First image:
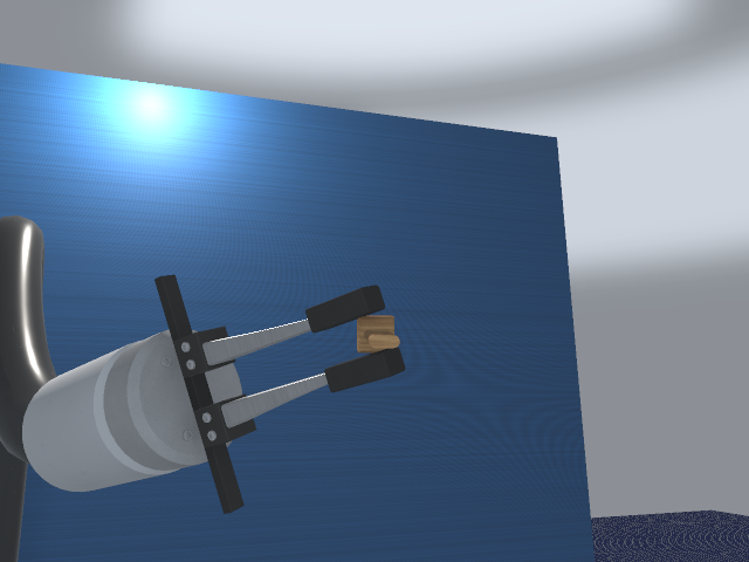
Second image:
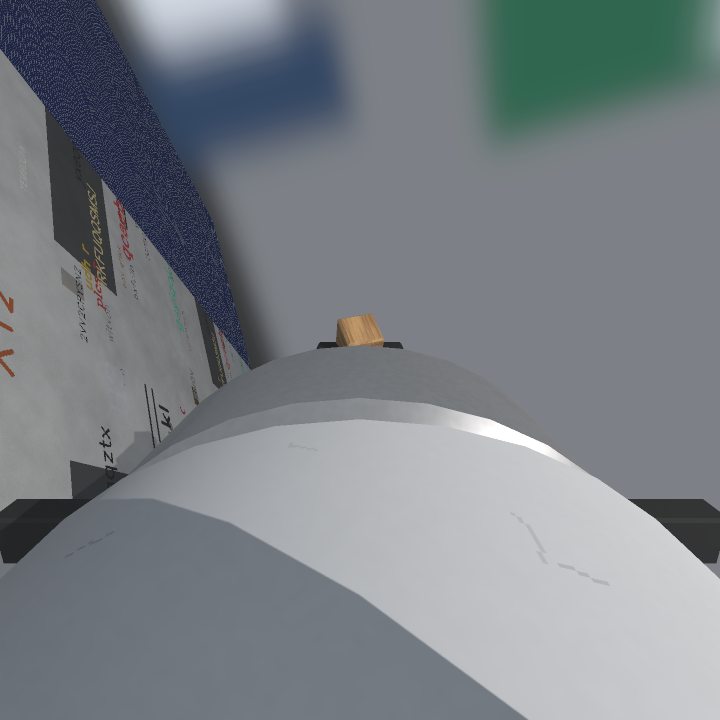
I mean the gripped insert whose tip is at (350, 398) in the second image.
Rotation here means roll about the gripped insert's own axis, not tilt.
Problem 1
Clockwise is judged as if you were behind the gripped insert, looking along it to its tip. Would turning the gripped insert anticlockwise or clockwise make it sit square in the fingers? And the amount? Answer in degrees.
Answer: clockwise, 18°
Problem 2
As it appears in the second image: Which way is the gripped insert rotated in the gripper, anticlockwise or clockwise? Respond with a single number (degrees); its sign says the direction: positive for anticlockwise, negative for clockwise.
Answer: 18
